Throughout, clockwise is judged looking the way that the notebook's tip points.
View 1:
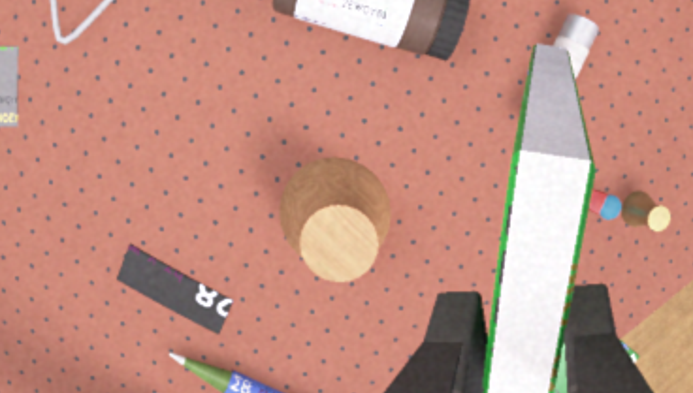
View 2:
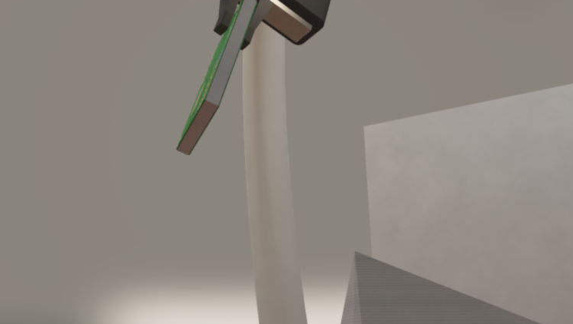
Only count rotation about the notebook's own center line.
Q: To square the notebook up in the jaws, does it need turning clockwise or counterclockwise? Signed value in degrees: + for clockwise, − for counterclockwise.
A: -13
